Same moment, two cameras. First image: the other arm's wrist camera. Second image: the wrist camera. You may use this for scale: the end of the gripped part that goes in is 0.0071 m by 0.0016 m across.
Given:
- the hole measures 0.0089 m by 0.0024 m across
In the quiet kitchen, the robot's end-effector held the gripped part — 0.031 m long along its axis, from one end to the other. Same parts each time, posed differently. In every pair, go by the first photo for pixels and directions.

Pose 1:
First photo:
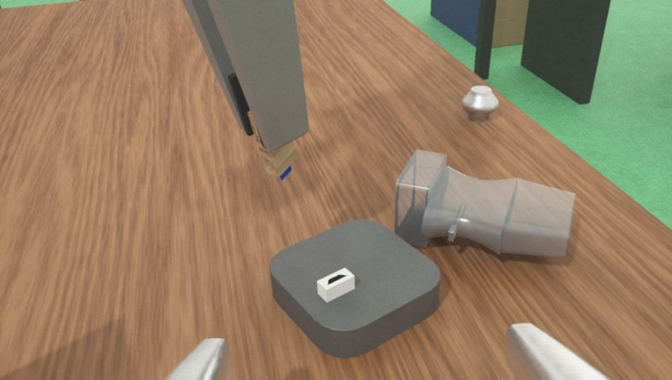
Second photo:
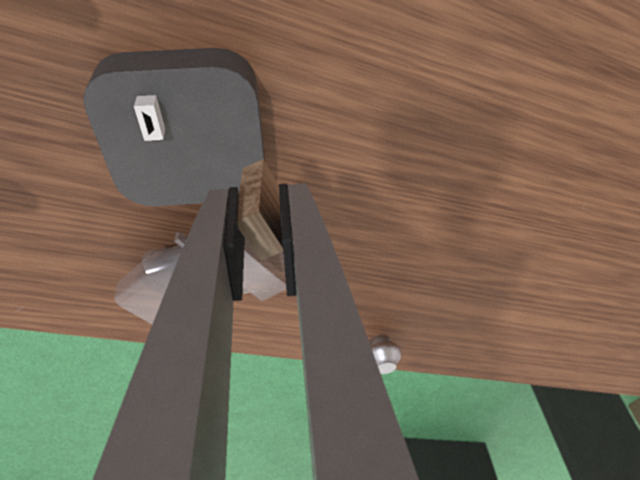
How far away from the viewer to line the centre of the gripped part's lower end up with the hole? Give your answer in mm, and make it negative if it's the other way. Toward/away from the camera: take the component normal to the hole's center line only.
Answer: -31.4

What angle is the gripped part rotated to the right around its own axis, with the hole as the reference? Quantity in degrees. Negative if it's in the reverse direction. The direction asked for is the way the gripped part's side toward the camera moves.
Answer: 24

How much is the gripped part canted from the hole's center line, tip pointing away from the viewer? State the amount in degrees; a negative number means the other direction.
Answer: 7

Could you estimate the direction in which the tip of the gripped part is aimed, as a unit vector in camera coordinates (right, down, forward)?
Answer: [0.16, 0.75, 0.64]

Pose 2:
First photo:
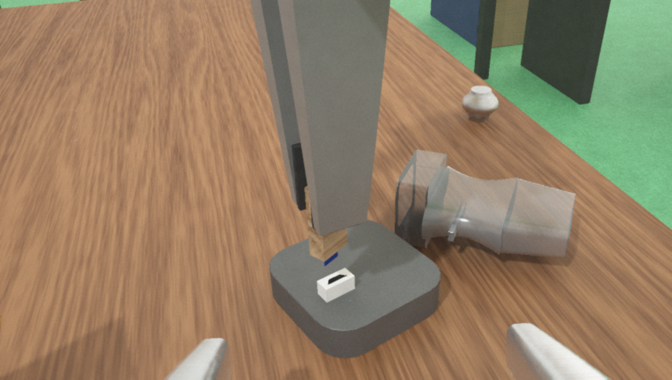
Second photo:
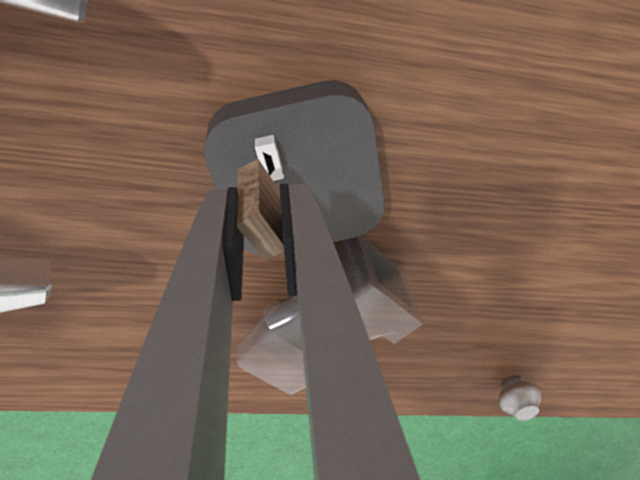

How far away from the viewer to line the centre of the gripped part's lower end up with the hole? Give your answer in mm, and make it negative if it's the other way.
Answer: 3.7

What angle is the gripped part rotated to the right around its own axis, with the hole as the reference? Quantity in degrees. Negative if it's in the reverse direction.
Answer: 16

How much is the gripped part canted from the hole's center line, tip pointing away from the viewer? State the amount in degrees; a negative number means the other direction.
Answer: 0

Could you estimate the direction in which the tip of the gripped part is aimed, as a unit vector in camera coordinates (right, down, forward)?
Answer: [0.04, 0.84, 0.54]

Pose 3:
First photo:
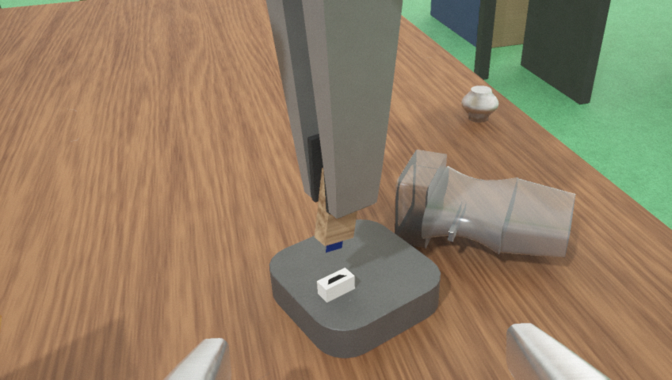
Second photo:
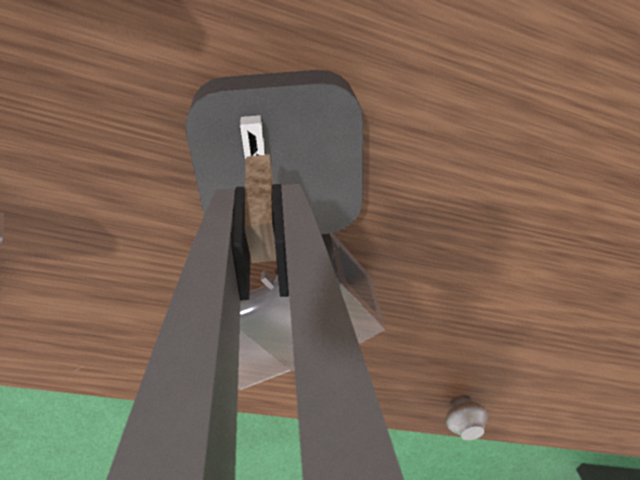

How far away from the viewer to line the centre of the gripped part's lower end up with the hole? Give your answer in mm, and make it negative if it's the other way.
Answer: -2.1

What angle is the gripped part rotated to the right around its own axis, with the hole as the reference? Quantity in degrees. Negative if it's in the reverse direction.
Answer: 1

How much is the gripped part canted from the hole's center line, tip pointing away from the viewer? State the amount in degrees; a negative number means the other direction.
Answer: -5

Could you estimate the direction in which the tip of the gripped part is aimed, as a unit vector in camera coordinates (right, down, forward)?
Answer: [-0.11, 0.88, 0.46]

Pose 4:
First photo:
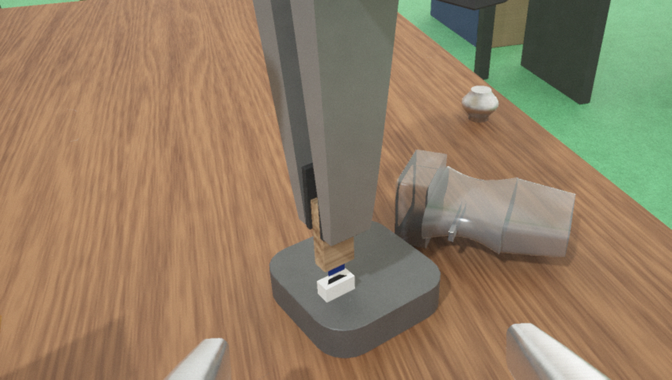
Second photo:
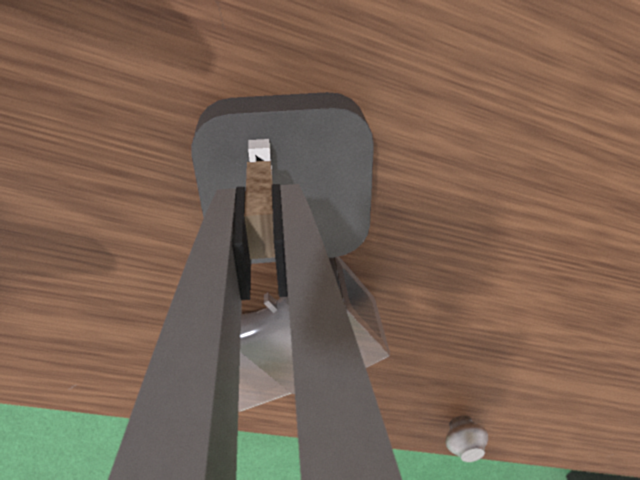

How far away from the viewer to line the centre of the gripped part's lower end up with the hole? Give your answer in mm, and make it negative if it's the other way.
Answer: 0.0

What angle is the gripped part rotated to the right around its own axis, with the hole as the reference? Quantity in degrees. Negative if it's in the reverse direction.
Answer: 0

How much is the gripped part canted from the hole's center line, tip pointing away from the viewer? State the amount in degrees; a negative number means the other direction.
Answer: 0

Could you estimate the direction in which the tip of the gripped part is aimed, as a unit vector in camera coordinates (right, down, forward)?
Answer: [0.04, 0.84, 0.54]

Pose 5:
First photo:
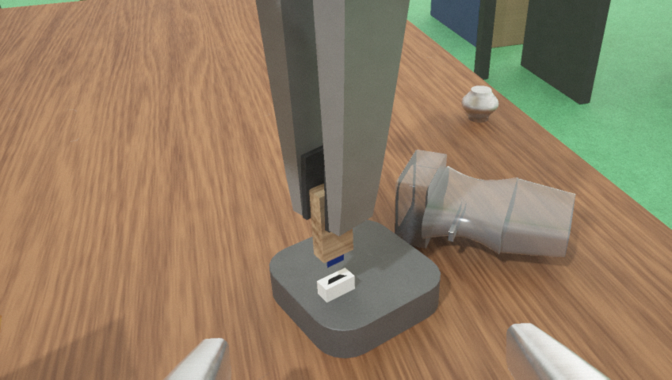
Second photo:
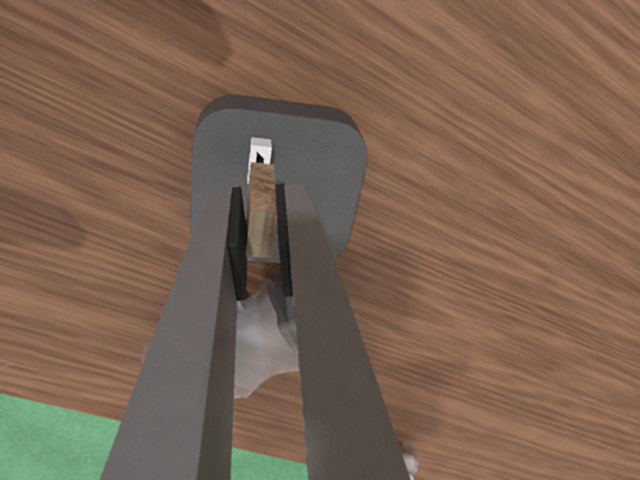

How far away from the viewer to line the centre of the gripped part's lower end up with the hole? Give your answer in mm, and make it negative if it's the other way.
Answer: 0.2

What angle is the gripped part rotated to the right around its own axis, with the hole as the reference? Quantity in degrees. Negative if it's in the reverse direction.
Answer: 0

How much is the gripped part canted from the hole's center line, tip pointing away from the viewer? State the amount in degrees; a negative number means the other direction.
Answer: 0

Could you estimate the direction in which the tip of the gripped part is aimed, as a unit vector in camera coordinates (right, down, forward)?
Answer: [0.04, 0.84, 0.54]
